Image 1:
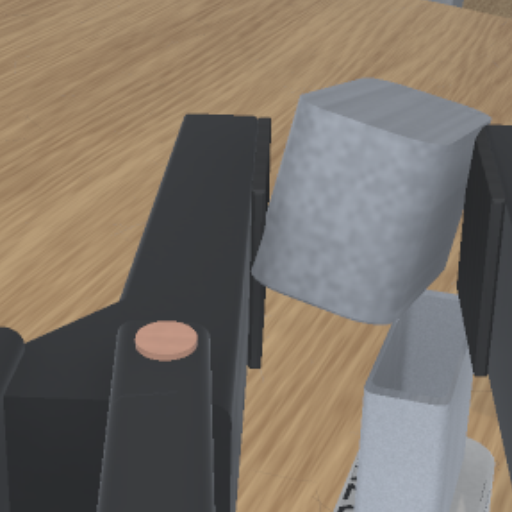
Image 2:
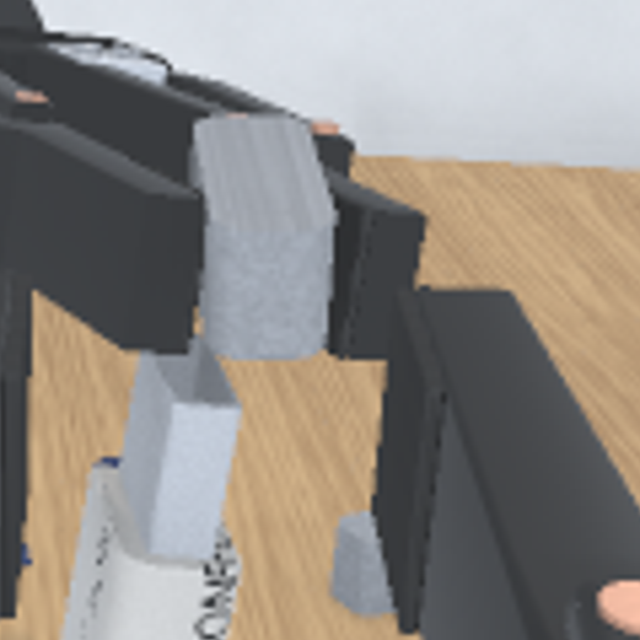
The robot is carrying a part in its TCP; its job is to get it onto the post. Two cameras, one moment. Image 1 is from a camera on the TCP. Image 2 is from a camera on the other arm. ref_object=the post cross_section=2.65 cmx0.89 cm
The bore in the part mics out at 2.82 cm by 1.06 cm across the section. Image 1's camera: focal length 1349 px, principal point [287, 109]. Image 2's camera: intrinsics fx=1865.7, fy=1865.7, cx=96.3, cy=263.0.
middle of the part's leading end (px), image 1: [354, 270]
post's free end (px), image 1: [426, 341]
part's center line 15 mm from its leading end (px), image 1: [394, 136]
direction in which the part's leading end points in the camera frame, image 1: [-0.27, 0.95, 0.17]
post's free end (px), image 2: [190, 367]
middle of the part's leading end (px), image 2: [254, 294]
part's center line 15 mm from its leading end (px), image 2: [259, 191]
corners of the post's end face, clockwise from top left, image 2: [142, 327], [205, 334], [244, 410], [174, 403]
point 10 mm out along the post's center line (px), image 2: [204, 294]
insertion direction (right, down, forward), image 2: [-0.16, 0.94, 0.30]
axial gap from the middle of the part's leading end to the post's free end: 9.2 mm
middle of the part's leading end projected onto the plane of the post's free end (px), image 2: [241, 359]
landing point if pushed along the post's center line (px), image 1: [348, 349]
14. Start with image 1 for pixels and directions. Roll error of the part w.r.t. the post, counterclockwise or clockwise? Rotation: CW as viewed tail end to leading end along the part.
clockwise
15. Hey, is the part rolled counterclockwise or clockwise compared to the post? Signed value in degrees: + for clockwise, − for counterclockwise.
4
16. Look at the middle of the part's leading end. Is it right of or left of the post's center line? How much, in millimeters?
left, 8.4 mm
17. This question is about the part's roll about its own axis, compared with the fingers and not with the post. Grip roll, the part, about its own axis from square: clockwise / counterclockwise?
clockwise
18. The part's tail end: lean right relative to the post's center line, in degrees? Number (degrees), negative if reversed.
12
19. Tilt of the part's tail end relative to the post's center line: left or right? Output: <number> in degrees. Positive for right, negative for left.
12
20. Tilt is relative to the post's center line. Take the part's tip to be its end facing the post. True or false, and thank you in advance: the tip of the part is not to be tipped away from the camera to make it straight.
False
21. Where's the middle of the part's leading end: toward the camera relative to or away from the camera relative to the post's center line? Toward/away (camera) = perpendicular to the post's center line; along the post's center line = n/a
toward
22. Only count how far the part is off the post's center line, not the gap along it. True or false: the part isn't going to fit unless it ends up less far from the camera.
False
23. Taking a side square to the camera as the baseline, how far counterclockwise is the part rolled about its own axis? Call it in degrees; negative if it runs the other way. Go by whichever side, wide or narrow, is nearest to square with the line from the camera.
-11
